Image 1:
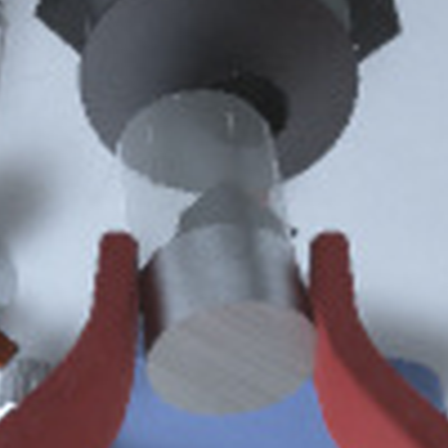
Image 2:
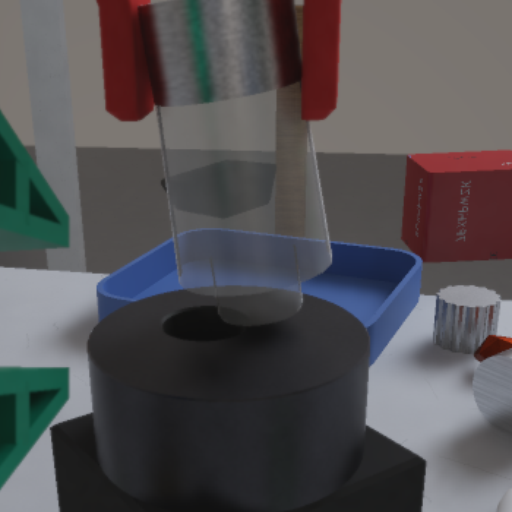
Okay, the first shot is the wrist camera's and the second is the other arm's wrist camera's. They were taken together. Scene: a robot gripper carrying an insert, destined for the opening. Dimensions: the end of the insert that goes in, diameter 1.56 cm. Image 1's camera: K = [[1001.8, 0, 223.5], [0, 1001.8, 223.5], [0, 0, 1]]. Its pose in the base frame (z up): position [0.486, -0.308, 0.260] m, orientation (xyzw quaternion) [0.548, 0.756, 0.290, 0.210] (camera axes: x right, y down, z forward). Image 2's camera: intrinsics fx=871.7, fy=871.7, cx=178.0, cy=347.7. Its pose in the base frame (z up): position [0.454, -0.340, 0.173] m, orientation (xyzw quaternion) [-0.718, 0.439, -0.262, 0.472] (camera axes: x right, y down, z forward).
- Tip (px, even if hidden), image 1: (189, 127)
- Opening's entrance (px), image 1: (245, 112)
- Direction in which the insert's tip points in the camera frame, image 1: [-0.14, -0.68, 0.72]
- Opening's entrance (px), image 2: (204, 322)
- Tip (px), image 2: (261, 310)
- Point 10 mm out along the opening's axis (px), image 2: (203, 272)
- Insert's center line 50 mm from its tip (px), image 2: (218, 27)
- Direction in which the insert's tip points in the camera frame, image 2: [0.17, 0.91, 0.37]
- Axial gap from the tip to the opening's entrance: 2.1 mm
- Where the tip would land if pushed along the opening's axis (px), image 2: (261, 320)
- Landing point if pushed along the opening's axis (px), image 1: (189, 120)
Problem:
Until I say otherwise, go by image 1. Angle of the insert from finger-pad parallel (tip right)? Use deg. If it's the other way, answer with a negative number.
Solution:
-8
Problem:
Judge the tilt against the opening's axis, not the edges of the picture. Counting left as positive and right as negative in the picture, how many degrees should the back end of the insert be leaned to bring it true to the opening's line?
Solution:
8°
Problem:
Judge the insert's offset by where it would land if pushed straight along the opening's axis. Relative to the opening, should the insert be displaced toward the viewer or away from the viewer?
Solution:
Toward the viewer
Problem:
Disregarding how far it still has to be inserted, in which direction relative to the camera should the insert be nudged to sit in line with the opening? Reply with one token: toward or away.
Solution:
toward
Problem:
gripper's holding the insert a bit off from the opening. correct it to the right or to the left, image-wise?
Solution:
to the right
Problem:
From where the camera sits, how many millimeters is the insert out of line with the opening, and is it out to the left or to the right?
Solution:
10.3 mm, to the left
